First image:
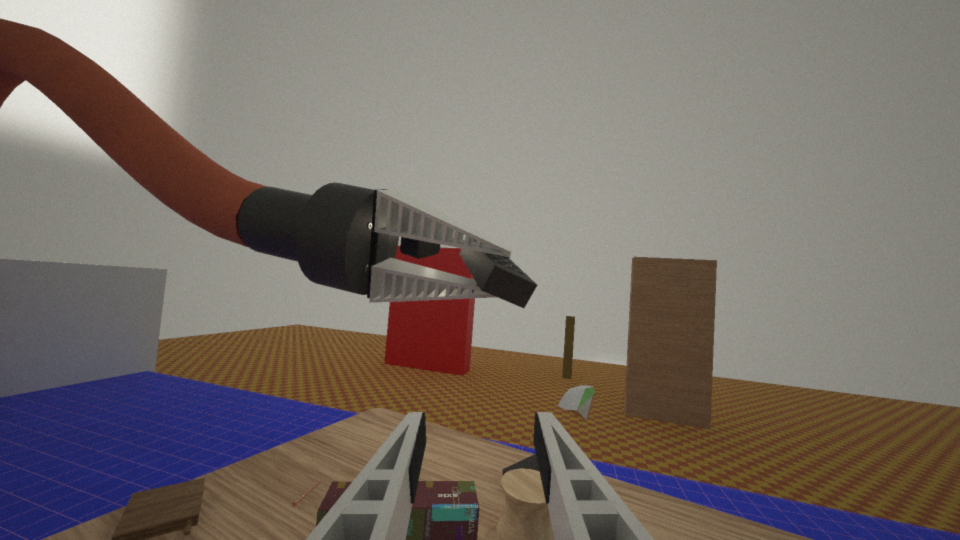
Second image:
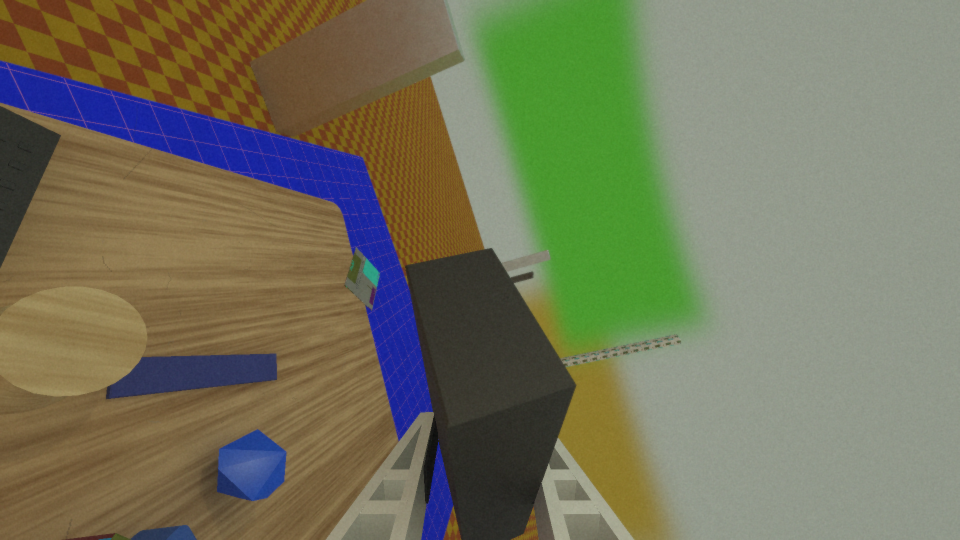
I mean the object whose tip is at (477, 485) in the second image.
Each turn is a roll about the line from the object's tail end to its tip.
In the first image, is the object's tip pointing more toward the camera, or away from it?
Toward

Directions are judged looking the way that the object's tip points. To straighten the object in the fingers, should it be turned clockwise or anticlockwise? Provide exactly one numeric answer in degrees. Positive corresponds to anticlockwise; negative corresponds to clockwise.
-19
